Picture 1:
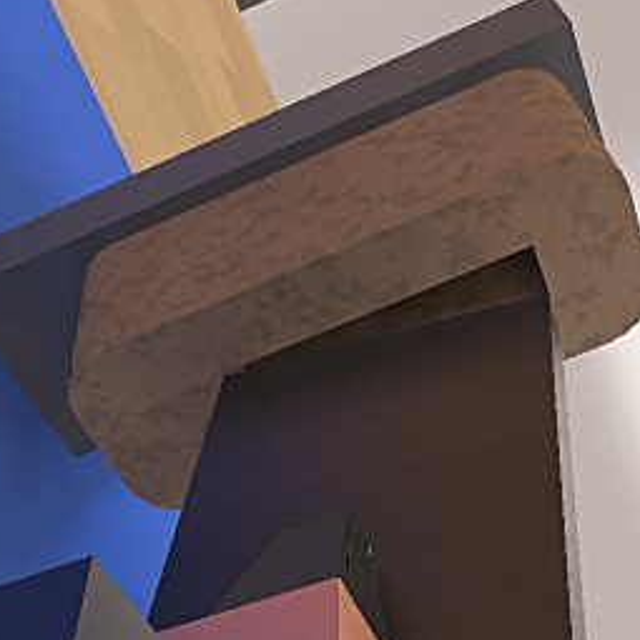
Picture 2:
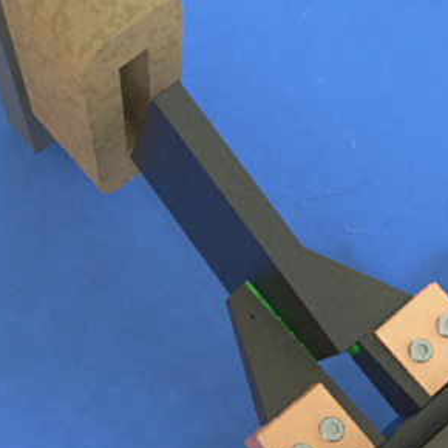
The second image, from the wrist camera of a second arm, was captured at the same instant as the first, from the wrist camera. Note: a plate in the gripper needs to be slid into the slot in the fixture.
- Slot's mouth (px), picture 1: (385, 336)
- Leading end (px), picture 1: (390, 359)
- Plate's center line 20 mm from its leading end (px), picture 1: (377, 460)
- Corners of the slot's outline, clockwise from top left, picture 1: (219, 374), (532, 244), (551, 298), (248, 422)
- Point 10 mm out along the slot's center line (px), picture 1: (395, 380)
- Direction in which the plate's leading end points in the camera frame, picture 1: [0.05, -0.67, 0.74]
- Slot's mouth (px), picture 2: (136, 103)
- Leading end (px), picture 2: (152, 121)
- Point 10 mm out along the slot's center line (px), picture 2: (165, 134)
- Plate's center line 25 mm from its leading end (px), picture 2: (218, 212)
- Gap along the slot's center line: 5.8 mm
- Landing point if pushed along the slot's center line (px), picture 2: (135, 104)
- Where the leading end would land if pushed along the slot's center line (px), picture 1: (384, 334)
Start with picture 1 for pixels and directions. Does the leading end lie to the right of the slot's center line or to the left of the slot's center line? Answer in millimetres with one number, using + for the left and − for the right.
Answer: 0.0
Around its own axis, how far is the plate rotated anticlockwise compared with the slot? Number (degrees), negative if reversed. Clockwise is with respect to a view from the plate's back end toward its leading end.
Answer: -3
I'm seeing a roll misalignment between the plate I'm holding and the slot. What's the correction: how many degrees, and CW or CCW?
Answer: 3° CCW
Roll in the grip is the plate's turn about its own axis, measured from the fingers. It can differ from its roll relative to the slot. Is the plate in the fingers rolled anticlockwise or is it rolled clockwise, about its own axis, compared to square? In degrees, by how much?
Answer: 3 deg clockwise
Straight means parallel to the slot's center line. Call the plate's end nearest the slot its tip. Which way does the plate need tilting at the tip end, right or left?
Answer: Left
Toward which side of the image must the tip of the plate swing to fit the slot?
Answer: Left
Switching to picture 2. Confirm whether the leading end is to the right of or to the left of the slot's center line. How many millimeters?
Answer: 0.3 mm left
